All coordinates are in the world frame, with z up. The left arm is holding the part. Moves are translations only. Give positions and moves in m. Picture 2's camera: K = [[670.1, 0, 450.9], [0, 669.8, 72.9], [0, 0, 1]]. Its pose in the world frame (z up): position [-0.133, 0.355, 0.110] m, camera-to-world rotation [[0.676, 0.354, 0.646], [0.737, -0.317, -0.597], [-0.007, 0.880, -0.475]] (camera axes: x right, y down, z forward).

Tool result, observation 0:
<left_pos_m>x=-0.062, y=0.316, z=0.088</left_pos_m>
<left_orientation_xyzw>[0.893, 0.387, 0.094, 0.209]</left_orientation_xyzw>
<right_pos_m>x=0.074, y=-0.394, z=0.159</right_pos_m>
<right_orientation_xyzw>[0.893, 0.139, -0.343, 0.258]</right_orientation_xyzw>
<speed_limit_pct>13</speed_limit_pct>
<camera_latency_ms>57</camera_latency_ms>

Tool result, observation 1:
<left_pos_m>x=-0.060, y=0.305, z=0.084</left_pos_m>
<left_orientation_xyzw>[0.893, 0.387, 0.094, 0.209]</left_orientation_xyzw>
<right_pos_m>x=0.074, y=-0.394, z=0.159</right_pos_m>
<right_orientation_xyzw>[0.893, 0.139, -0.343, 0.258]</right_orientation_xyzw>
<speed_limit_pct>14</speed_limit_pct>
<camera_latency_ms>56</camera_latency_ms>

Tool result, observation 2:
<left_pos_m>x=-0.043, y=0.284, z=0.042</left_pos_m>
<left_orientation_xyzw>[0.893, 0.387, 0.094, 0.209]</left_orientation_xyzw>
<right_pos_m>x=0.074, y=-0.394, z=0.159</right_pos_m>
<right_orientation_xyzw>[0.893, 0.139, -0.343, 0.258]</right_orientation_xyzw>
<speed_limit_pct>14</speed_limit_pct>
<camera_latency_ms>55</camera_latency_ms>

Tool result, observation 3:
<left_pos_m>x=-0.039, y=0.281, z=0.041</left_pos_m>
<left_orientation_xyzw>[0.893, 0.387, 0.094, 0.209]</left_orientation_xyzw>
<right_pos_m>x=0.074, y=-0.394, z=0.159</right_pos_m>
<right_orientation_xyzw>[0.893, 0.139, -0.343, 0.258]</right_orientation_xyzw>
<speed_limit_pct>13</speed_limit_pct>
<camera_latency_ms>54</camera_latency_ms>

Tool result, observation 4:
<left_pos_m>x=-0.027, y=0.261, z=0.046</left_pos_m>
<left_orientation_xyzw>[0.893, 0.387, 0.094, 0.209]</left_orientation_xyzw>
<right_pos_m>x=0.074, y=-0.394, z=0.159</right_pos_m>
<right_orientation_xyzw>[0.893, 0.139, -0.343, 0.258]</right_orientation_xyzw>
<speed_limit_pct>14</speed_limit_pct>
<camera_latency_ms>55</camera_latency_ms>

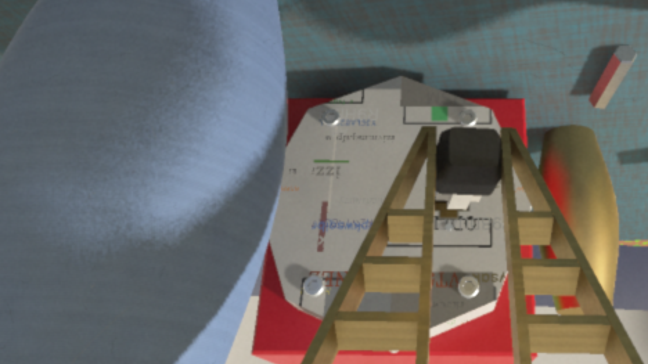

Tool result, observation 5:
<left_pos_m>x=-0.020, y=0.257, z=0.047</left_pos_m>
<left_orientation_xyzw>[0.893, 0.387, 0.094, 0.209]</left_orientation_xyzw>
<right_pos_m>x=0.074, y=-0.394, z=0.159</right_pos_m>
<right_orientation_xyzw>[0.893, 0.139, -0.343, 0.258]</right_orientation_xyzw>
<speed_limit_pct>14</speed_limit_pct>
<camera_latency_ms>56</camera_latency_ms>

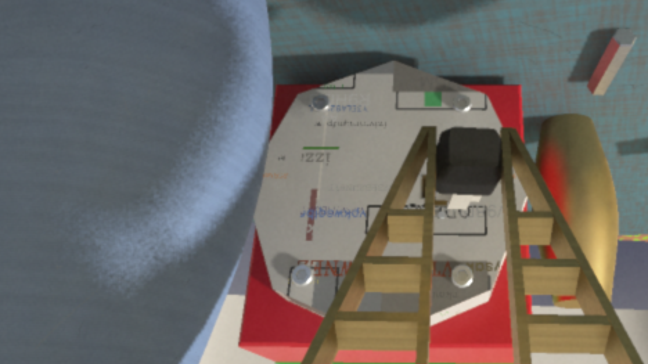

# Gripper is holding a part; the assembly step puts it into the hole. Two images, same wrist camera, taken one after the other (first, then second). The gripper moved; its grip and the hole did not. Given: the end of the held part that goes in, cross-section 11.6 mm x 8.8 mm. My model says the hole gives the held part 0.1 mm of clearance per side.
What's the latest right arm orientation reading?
[0.893, 0.139, -0.343, 0.258]
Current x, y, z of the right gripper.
x=0.074, y=-0.394, z=0.159
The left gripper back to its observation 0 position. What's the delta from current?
x=-0.042, y=0.059, z=0.041
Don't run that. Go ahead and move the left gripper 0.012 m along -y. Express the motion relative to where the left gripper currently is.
x=0.000, y=-0.012, z=0.000
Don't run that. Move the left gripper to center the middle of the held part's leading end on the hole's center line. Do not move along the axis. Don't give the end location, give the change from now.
x=-0.003, y=-0.003, z=-0.006
